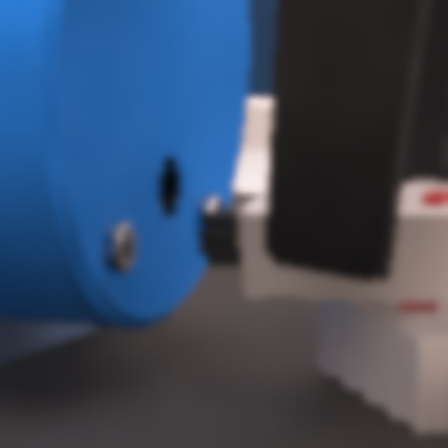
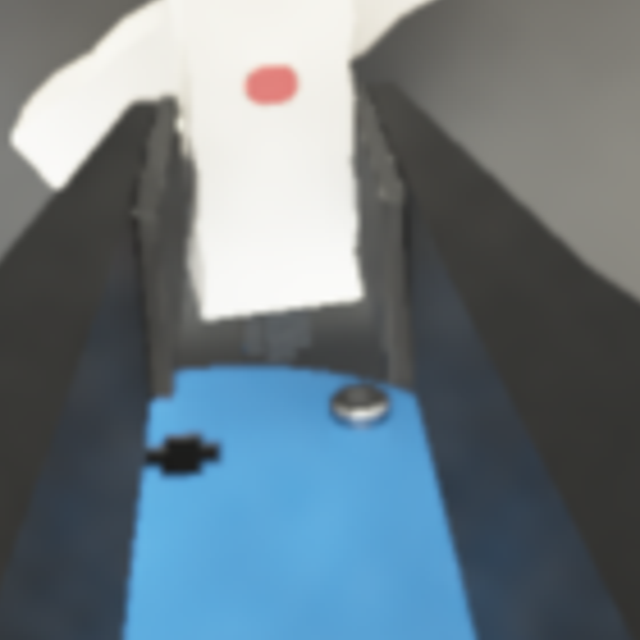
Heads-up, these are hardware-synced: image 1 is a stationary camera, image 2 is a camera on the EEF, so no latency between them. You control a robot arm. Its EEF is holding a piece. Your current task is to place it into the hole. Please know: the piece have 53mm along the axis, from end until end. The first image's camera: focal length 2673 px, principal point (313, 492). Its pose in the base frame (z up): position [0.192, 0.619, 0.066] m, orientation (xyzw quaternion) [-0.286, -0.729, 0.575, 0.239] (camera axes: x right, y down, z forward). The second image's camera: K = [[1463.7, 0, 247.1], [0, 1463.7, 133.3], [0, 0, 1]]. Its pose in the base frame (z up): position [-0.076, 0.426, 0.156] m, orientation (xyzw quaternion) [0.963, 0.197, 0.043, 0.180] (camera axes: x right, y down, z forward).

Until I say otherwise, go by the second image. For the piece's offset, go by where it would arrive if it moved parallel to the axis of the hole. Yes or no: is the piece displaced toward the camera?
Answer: No
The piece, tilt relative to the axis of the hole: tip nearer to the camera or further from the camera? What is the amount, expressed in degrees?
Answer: 3° further
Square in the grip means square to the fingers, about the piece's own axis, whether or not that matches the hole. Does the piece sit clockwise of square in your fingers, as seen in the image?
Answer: No
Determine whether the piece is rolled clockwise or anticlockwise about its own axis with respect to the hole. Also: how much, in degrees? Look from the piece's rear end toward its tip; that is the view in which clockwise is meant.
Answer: 9° anticlockwise
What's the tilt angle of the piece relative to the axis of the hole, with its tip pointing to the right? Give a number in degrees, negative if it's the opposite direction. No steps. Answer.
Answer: -1
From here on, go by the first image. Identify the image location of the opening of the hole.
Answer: (170, 187)
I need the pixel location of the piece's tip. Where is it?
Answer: (208, 237)
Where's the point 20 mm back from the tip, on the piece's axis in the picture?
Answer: (351, 239)
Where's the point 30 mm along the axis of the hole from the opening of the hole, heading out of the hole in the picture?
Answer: (380, 199)
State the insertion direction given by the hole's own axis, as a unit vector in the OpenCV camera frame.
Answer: [-0.94, -0.09, 0.32]
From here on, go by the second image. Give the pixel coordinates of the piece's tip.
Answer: (275, 343)
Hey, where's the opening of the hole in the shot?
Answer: (182, 454)
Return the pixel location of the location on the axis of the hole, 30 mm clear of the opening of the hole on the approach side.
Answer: (157, 194)
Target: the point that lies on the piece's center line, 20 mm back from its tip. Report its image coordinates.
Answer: (266, 174)
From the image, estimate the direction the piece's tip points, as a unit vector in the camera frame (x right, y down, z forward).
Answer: [0.05, 0.91, 0.41]
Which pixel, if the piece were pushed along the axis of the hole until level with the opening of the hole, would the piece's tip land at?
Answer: (280, 422)
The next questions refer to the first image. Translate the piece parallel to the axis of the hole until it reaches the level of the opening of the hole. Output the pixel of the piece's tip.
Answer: (139, 232)
